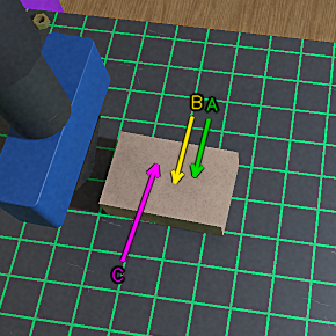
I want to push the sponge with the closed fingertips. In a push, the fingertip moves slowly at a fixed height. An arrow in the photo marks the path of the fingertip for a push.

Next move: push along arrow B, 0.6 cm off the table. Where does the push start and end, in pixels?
From (192, 117) to (175, 181)

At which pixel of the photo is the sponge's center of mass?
(171, 183)

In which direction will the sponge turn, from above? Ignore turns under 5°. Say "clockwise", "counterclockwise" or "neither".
neither
